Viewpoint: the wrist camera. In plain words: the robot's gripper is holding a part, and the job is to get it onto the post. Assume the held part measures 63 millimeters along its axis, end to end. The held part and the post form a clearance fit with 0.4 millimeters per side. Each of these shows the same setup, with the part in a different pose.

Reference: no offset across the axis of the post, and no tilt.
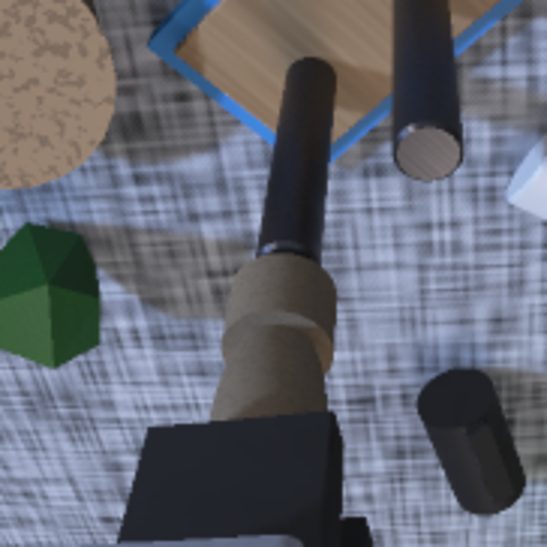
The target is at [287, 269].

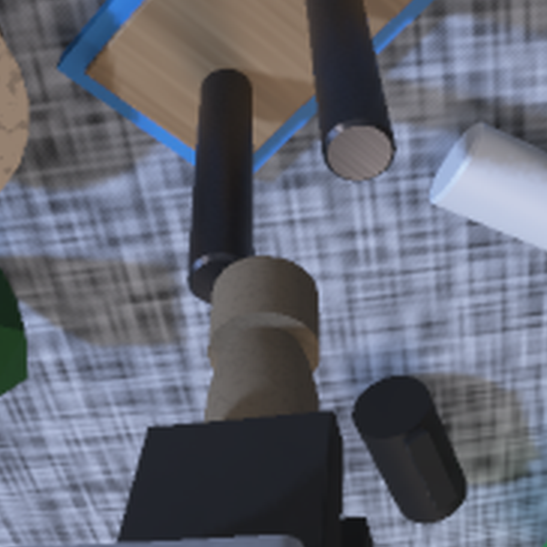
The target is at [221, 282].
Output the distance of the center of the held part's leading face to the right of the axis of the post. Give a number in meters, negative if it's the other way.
0.0061

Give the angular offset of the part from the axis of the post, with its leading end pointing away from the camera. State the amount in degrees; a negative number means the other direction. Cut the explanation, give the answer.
-1

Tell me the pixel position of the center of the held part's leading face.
[265, 295]

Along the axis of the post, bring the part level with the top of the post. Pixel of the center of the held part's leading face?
[265, 291]

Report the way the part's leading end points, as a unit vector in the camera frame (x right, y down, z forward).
[-0.07, -0.61, 0.79]

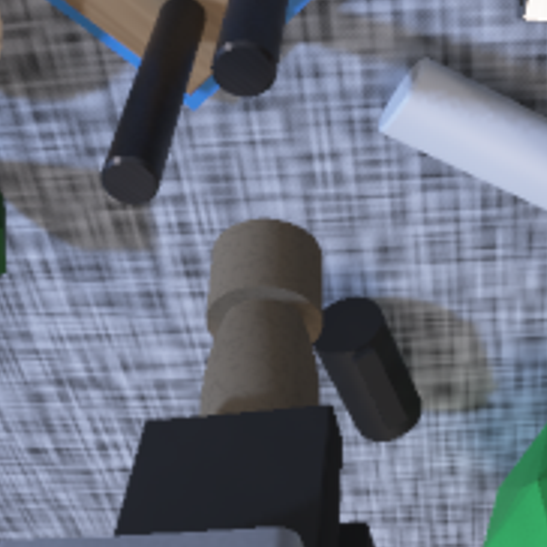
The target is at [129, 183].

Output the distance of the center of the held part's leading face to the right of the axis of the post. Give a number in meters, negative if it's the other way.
0.0213

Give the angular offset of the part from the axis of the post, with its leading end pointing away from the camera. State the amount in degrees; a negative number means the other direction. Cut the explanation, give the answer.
-6

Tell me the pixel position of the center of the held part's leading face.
[267, 255]

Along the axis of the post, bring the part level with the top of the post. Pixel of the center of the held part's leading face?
[279, 159]

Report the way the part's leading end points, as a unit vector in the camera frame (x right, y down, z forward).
[-0.04, -0.73, 0.68]

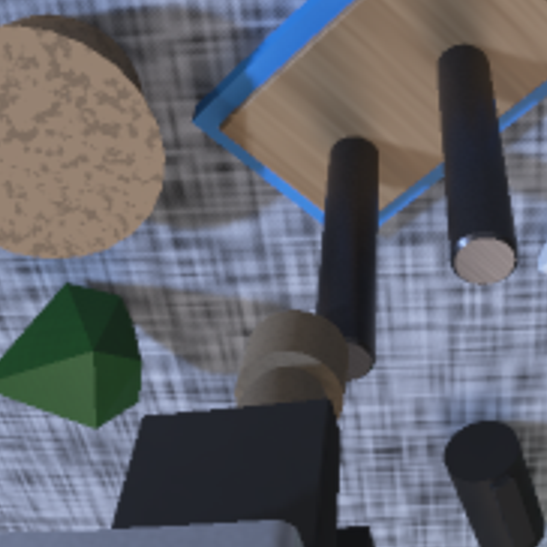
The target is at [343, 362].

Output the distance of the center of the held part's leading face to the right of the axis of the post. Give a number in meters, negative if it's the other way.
-0.0066

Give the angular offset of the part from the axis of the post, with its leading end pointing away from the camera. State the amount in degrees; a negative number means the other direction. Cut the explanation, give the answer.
14

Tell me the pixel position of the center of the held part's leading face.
[298, 353]

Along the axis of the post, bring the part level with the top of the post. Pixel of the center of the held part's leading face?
[299, 342]

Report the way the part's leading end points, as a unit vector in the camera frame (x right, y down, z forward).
[0.04, -0.41, 0.91]

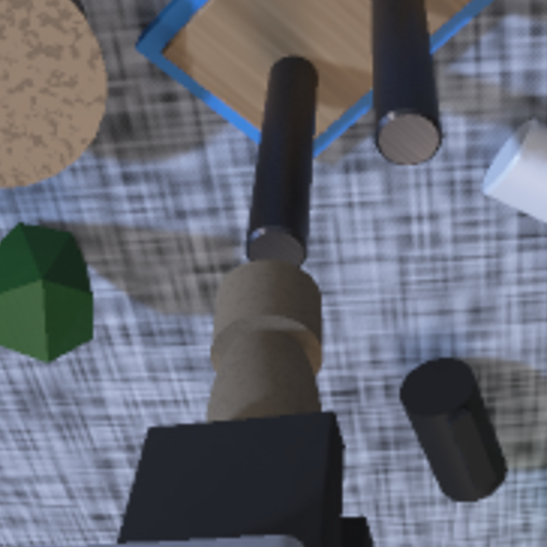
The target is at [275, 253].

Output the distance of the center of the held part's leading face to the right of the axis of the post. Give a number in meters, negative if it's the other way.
-0.0004

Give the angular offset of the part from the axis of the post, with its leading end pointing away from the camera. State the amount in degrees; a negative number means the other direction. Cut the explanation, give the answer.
1

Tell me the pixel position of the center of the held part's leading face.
[268, 299]

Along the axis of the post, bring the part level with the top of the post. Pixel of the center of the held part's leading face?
[274, 244]

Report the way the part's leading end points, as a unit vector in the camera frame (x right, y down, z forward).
[-0.06, -0.59, 0.80]

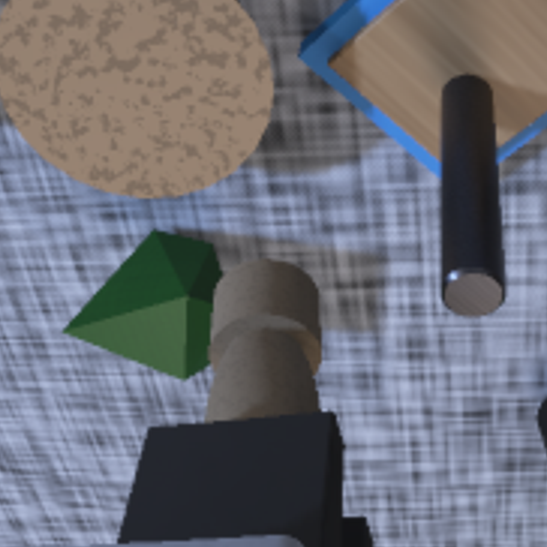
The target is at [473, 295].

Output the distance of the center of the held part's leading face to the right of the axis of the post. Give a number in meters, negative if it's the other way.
-0.0283

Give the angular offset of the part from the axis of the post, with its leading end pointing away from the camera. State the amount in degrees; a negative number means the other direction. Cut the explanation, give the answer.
2

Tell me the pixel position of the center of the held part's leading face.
[267, 299]

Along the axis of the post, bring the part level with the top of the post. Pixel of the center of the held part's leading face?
[270, 283]

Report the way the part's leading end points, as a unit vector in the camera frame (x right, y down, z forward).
[-0.06, -0.60, 0.80]

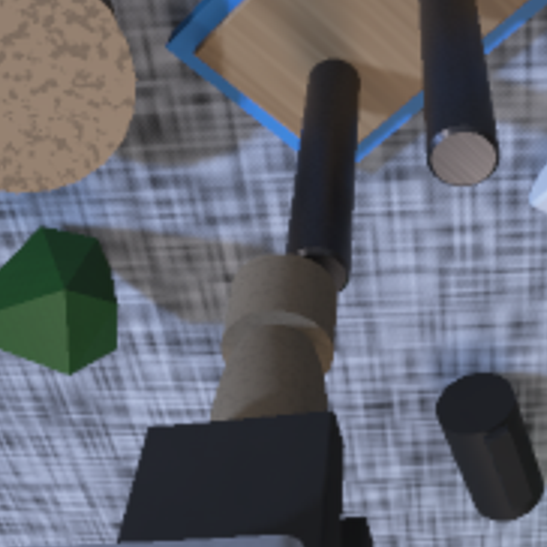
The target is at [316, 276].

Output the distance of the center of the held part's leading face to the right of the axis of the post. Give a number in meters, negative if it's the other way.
-0.0041

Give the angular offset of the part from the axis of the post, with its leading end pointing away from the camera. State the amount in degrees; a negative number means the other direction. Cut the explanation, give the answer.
0

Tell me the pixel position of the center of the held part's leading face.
[284, 293]

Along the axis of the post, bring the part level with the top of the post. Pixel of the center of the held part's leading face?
[285, 282]

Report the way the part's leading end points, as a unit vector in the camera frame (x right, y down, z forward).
[0.01, -0.62, 0.79]

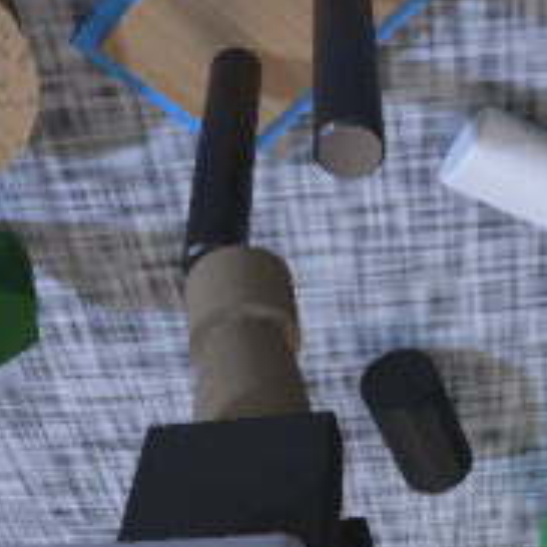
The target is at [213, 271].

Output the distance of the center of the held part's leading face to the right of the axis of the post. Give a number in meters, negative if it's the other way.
0.0036

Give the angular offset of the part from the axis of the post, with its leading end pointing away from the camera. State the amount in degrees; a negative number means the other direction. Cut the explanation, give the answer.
1

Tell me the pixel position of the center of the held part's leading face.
[239, 284]

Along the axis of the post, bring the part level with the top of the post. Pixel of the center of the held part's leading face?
[240, 266]

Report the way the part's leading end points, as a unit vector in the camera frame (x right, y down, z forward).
[-0.16, -0.63, 0.76]
